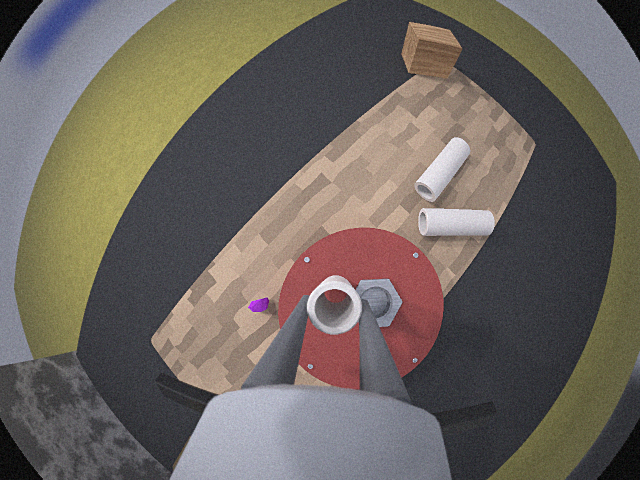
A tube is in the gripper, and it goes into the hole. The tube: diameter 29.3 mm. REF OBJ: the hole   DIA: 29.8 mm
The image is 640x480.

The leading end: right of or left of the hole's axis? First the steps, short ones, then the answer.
Leading end at [335, 291], hole at [375, 303]
Gap along the axis ≈ 9.4 mm
Pushed straight in, it lands at [335, 290]
Its miss has a component of 40.0 px left
Scale that way ≈ 1.05 px/mm
Offset = 40.0 / 1.05 = 38.1 mm
Answer: left

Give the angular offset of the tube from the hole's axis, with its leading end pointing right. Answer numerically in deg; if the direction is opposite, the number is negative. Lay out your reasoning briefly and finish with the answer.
Leading end at [335, 291]
50 mm back along its center line: [335, 298]
If it were straight, that would be at [335, 298]
The difference has a component of 0.0 px left
At about 1.45 px/mm, that's 0.0 / 1.45 = 0.0 mm
Its rear end leans asin(0.0 / 50) = 0° that way
Answer: 0

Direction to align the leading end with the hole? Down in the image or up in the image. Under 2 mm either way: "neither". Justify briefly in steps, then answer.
Leading end at [335, 291], hole at [375, 303]
Gap along the axis ≈ 9.4 mm
Pushed straight in, it lands at [335, 290]
Its miss has a component of 14.2 px up in the image
Scale that way ≈ 1.03 px/mm
Offset = 14.2 / 1.03 = 13.8 mm
Answer: down
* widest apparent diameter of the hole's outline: 31 px
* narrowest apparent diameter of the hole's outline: 29 px
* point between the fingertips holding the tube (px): [335, 300]
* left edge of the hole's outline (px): [360, 304]
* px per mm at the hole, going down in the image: 1.0
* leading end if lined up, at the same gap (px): [377, 305]
